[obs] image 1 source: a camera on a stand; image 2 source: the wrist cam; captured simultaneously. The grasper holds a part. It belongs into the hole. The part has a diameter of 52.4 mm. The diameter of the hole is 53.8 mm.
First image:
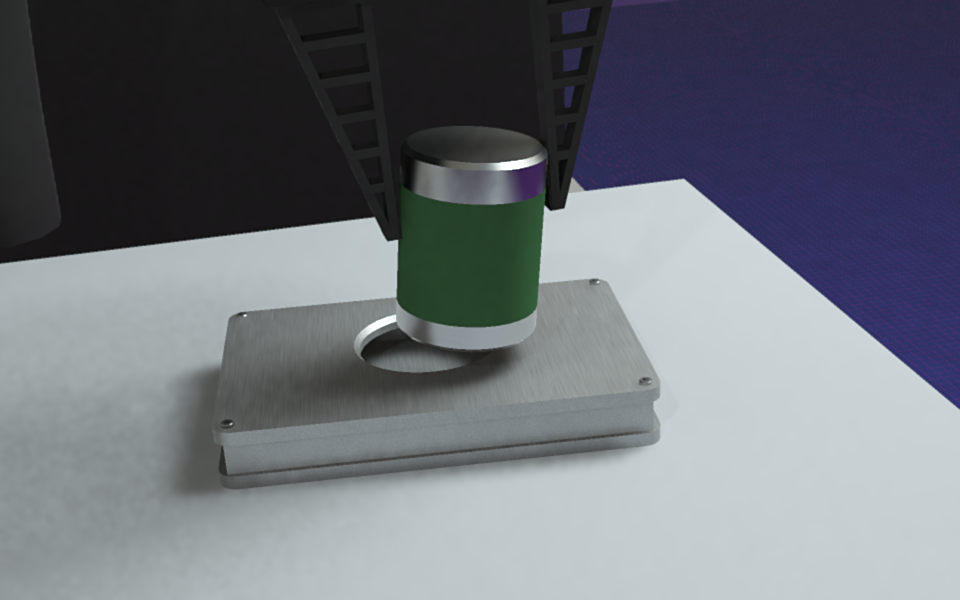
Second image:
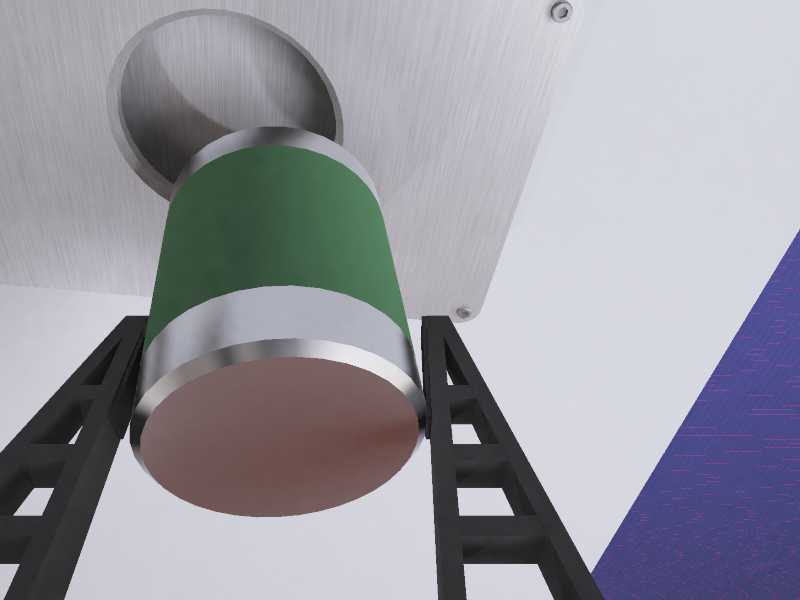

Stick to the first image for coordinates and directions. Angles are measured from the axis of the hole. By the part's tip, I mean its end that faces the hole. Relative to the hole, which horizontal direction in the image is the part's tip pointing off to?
Left
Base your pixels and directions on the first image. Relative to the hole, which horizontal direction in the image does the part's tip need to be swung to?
Right
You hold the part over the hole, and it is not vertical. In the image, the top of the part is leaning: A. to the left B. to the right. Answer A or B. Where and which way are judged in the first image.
B
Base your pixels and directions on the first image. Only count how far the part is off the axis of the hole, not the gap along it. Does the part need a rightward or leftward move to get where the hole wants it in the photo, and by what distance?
Leftward, 14.9 mm
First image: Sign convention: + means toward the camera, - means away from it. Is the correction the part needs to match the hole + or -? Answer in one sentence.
The correction is -.
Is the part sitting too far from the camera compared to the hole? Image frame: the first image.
No
